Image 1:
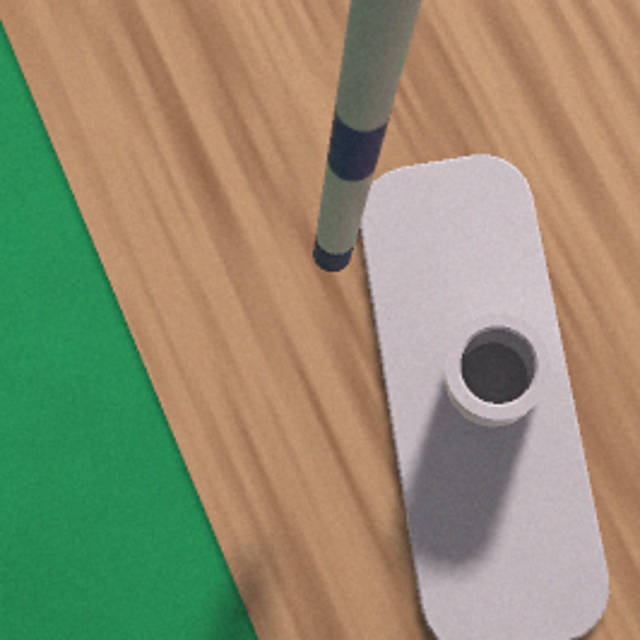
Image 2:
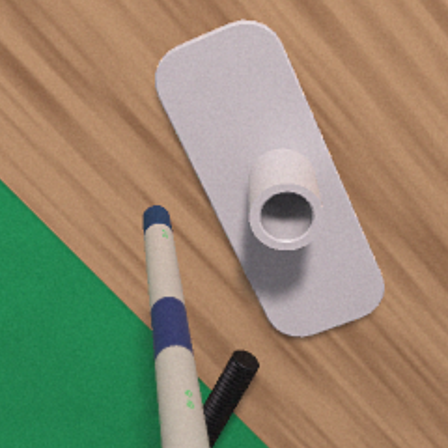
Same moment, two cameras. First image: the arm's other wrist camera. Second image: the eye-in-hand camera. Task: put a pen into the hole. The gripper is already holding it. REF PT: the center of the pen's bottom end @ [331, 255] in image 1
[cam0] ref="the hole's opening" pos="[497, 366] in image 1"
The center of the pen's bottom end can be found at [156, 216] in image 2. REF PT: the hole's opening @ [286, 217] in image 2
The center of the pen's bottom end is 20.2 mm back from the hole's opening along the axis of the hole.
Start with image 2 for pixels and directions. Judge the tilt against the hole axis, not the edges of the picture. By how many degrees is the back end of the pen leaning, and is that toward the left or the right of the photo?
8°, toward the right.

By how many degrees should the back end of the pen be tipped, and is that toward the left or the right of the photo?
8°, toward the left.

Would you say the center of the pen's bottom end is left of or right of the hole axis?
Left

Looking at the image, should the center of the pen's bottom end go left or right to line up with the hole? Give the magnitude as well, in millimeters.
Right, 34.8 mm

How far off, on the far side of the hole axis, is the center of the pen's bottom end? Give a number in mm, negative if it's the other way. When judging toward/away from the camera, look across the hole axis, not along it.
-9.1

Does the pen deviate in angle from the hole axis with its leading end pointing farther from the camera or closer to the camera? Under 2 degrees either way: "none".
Farther
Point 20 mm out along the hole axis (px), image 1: [502, 354]
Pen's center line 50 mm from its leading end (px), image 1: [351, 163]
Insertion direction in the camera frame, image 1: [0.04, 0.24, 0.97]
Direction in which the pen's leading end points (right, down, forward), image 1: [-0.12, 0.29, 0.95]
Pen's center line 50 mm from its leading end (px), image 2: [167, 307]
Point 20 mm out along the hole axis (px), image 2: [290, 252]
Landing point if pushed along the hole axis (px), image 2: [162, 184]
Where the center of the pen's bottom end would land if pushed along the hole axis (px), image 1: [342, 275]

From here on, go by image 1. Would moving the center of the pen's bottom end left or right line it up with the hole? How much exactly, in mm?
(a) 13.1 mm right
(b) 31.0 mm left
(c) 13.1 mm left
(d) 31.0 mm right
d

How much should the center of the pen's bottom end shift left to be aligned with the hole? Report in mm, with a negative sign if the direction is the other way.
-31.0

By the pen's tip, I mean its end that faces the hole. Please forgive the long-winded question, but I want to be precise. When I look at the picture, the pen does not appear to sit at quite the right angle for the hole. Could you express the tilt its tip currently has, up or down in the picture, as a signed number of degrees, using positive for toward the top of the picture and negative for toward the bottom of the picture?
-3°

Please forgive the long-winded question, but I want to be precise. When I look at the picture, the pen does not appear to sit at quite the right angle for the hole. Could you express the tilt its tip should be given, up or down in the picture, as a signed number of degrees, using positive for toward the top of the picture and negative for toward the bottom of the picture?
+3°
